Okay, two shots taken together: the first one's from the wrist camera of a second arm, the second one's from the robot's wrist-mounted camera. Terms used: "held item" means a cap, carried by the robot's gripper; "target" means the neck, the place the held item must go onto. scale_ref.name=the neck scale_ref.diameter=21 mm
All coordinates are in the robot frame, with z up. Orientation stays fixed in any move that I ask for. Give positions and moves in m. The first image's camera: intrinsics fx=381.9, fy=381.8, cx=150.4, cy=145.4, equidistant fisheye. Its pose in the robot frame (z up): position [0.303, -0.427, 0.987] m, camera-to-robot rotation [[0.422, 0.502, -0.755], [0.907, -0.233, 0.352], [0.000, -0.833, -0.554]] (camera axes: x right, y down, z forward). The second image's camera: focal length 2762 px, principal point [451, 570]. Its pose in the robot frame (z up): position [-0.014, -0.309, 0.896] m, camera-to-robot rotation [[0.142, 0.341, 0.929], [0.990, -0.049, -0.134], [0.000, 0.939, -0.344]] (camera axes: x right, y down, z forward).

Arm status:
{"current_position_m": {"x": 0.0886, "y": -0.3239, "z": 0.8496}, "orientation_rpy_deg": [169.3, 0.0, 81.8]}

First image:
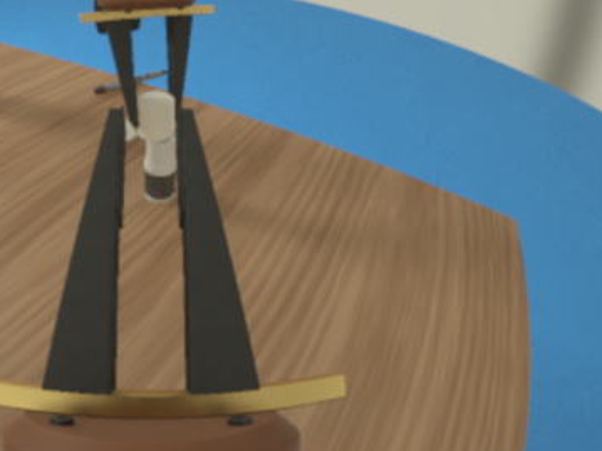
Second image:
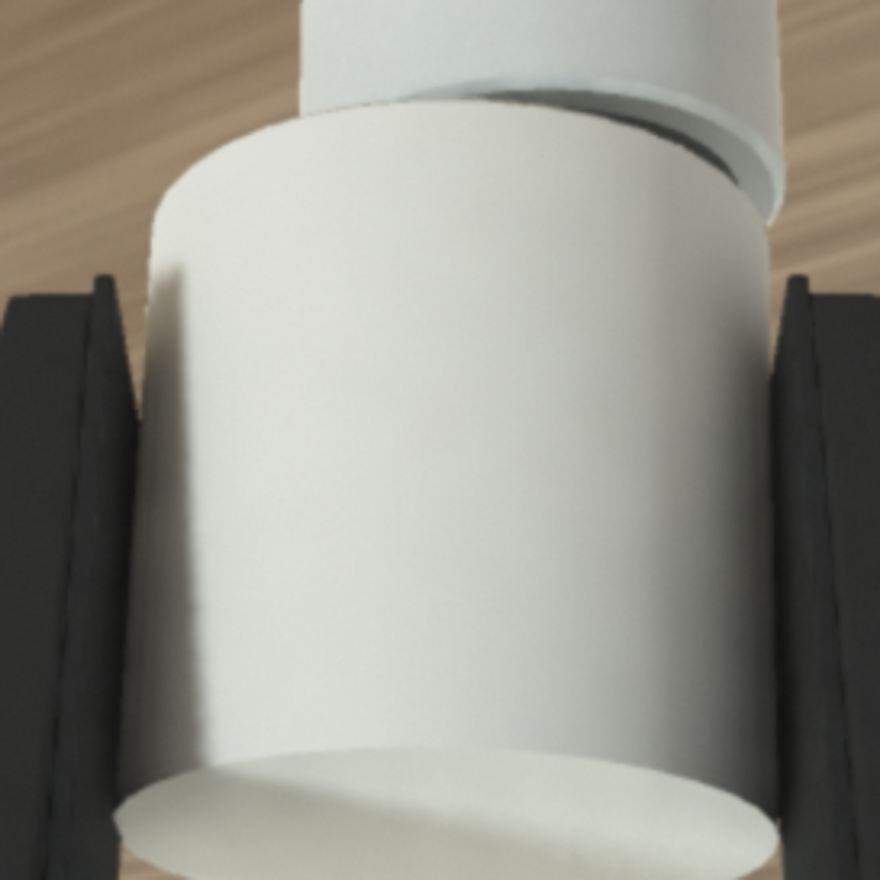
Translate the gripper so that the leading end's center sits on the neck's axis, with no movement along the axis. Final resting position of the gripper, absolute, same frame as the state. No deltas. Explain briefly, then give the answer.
Now at {"x": 0.0886, "y": -0.3239, "z": 0.8496}
Move by {"x": 0.0012, "y": 0.0034, "z": 0.0000}
x: 0.0886 + 0.0012 = 0.0898
y: -0.3239 + 0.0034 = -0.3205
z: 0.8496 + 0.0000 = 0.8496
So: {"x": 0.0898, "y": -0.3205, "z": 0.8496}

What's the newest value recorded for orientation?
[169.3, 0.0, 81.8]

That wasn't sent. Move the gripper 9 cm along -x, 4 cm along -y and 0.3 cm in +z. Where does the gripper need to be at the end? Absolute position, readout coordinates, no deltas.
{"x": -0.0014, "y": -0.3639, "z": 0.8526}
